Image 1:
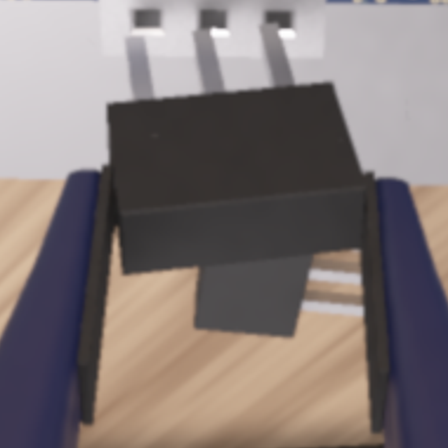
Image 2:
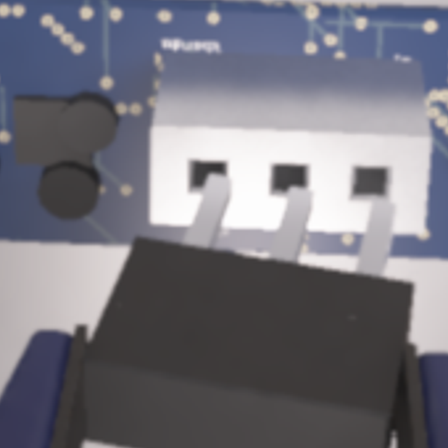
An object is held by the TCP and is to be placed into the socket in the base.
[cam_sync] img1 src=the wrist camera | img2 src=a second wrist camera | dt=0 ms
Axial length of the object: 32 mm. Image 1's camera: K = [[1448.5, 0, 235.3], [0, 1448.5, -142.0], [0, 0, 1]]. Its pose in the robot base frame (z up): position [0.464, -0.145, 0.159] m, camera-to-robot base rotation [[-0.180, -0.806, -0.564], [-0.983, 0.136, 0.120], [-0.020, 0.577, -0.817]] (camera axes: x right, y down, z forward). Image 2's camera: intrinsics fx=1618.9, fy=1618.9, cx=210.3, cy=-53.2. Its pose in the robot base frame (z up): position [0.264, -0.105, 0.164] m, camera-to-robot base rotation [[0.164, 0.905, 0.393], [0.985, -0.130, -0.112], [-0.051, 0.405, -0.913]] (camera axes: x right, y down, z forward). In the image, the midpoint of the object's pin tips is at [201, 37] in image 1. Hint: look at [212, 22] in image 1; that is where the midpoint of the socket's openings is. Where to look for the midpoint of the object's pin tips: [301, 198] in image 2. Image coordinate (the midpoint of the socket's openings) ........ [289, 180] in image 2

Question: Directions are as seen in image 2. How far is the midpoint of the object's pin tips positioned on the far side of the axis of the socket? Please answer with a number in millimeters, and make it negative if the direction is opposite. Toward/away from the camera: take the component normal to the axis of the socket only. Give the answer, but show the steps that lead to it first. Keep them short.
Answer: Image 2: tip at [301, 198], socket at [289, 180]
Image 1: tip at [201, 37], socket at [212, 22]
Let g be the gap along the axis, d the offset away from image 2's camera, and s the offset to the right in image 2
s ≈ 1.2 mm
In image 2 it looks 1.7 mm out along the axis: 0.53 g + 0.85 d - 0.01 s = 1.7
In image 1 it looks 1.8 mm out along the axis: 0.67 g - 0.74 d + 0.06 s = 1.8
Solving: g = 2.8 mm, d = 0.2 mm
Final answer: +0.2
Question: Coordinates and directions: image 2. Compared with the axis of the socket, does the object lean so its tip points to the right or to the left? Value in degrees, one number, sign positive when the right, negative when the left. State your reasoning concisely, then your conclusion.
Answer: Tip at [301, 198]
30 mm back along its center line: [235, 414]
If it were straight, that would be at [302, 403]
The difference has a component of 66.5 px to the left
At about 12.42 px/mm, that's 66.5 / 12.42 = 5.4 mm
Its rear end leans asin(5.4 / 30) = 10° that way, so its tip points to the right
Final answer: +10
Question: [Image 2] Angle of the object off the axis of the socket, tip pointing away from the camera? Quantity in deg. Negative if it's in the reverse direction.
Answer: -3
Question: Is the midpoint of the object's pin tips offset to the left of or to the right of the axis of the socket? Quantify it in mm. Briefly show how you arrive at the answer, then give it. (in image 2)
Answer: Tip at [301, 198], socket at [289, 180]
Gap along the axis ≈ 2.9 mm
Pushed straight in, it lands at [301, 182]
Its miss has a component of 12.6 px to the right
Scale that way ≈ 10.15 px/mm
Offset = 12.6 / 10.15 = 1.2 mm
Final answer: Right, 1.2 mm
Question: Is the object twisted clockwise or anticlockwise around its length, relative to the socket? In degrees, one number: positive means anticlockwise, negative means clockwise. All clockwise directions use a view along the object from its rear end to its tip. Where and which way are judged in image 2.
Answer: -1
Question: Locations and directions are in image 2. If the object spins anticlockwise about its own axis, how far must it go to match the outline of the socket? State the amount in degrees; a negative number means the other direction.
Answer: +1
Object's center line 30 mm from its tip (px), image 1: [241, 220]
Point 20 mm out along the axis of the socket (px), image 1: [206, 144]
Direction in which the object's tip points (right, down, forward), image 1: [-0.16, -0.52, 0.84]
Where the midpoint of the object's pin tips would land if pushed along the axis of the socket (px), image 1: [202, 21]
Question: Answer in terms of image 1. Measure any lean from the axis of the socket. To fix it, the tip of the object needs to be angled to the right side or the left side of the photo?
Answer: It needs to be angled to the right side.
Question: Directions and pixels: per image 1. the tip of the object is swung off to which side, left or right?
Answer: left
